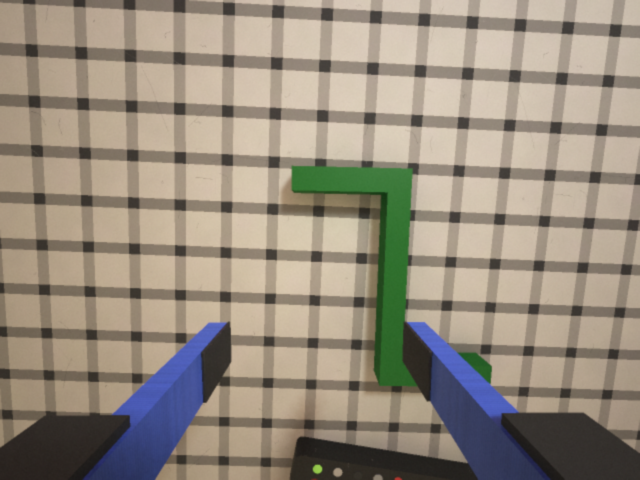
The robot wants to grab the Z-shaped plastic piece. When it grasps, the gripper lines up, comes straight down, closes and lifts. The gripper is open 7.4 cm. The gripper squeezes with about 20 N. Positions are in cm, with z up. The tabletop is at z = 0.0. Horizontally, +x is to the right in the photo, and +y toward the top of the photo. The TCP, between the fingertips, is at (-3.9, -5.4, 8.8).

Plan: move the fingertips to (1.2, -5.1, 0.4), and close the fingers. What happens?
It's held firmly, and lifts cleanly.

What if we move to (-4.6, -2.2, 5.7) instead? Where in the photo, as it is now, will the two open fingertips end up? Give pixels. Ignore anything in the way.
(236, 257) and (371, 257)

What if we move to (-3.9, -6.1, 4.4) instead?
(257, 316) and (377, 316)

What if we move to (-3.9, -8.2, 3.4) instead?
(261, 342) and (373, 342)

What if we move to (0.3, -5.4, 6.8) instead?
(325, 321) and (468, 321)

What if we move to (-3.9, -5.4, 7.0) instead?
(244, 324) and (390, 324)

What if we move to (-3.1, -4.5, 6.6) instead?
(260, 305) and (402, 304)

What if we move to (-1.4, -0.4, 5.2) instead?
(295, 224) and (426, 225)

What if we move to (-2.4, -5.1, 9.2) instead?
(263, 338) and (440, 338)
